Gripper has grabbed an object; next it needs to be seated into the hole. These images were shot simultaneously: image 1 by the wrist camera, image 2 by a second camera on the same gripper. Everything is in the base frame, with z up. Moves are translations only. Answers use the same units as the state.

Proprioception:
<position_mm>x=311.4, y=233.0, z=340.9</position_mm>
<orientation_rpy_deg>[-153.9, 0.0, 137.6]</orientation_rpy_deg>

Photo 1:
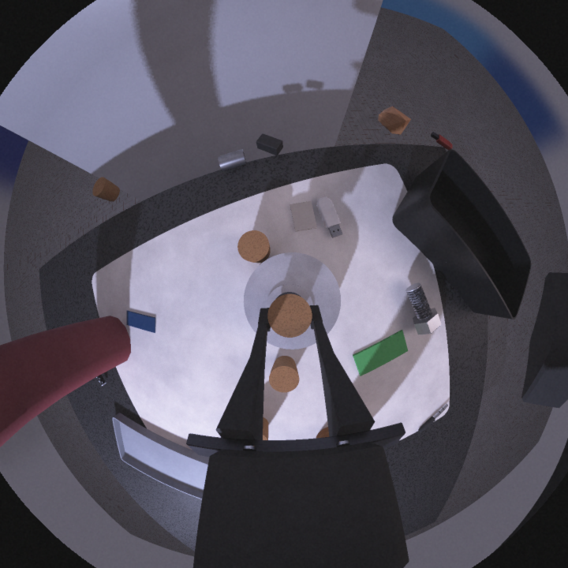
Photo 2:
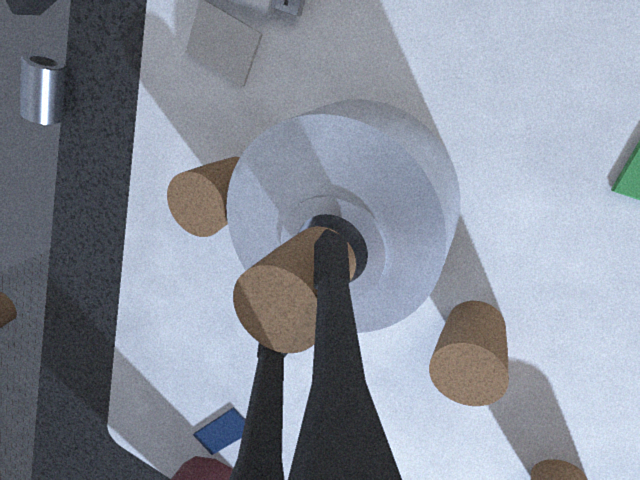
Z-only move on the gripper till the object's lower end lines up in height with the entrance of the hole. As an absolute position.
x=311.4, y=233.0, z=333.0
